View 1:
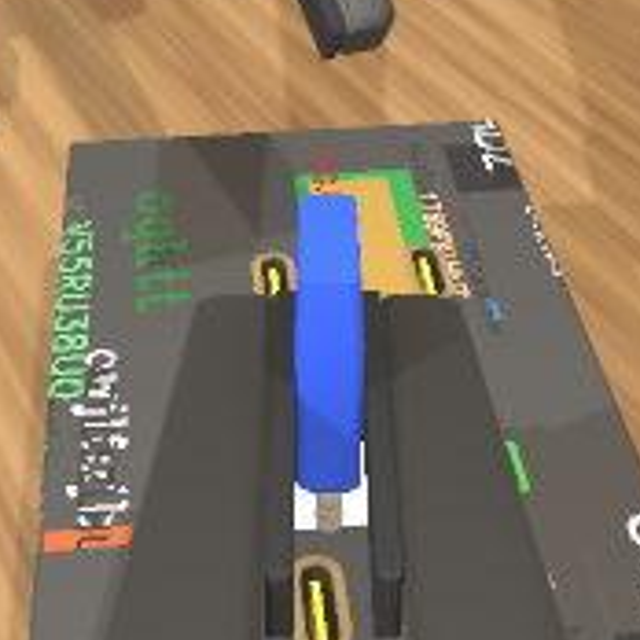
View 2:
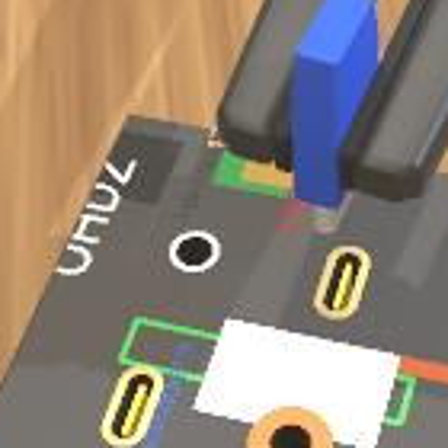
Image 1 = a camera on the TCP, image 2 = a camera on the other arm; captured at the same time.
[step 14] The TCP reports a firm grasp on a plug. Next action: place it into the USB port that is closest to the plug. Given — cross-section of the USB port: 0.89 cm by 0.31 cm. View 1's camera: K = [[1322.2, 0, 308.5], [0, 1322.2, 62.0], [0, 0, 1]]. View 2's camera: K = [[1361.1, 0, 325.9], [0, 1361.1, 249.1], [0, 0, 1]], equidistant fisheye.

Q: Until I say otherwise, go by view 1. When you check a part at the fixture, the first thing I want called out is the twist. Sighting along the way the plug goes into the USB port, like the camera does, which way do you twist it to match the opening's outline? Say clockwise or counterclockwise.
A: counterclockwise
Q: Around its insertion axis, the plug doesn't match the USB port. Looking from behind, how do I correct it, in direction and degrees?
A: Counter-clockwise by 6.3°
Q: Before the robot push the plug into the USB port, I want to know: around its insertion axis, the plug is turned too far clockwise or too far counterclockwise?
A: Too far clockwise
